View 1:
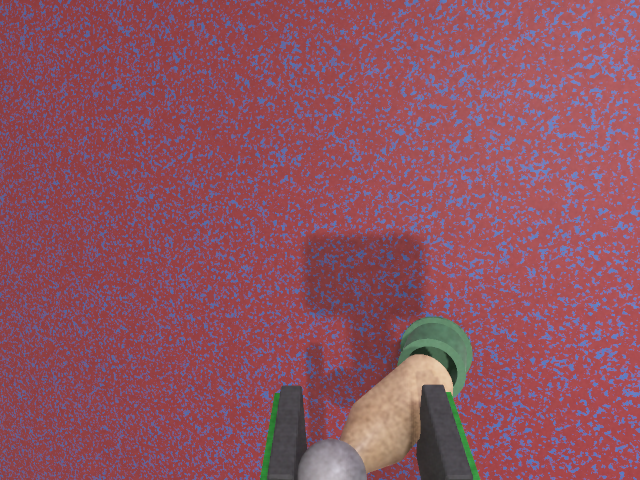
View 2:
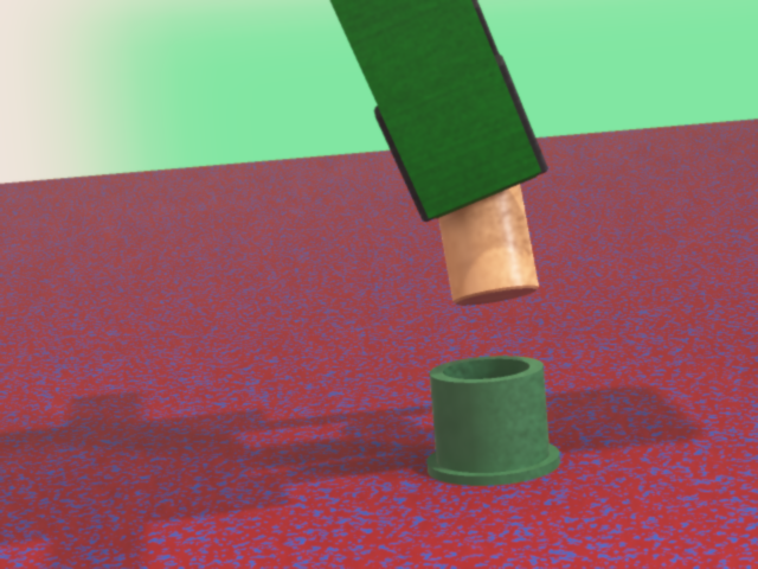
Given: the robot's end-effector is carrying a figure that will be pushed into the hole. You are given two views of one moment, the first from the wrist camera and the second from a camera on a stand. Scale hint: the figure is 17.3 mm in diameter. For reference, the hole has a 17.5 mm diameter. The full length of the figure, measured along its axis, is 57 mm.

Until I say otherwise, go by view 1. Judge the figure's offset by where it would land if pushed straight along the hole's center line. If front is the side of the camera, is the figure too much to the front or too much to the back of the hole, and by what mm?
Too much to the front, 3 mm.
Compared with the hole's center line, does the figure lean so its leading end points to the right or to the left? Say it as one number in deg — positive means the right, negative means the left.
17
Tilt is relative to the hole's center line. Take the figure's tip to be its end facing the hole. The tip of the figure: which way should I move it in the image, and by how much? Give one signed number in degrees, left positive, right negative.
17°
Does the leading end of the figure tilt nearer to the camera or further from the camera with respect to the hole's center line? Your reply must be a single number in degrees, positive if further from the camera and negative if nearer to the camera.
-8
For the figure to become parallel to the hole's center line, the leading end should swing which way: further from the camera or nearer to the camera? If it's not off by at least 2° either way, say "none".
further
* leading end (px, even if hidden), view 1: (426, 380)
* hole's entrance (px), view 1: (430, 370)
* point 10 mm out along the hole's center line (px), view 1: (427, 383)
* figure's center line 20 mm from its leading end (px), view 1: (396, 411)
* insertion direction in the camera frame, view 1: [0.35, -0.11, 0.93]
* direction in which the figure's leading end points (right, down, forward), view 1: [0.62, -0.17, 0.77]
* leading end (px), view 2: (496, 296)
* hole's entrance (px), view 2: (486, 368)
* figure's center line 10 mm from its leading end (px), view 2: (487, 248)
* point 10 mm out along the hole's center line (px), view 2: (482, 320)
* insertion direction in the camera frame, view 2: [0.08, 0.98, 0.17]
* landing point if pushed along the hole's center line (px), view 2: (501, 367)
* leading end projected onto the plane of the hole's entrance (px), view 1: (431, 362)
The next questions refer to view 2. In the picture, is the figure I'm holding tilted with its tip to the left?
No
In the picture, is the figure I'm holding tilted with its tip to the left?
No
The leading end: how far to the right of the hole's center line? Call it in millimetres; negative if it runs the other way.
3
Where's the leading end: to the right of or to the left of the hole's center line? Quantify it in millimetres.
3 mm right
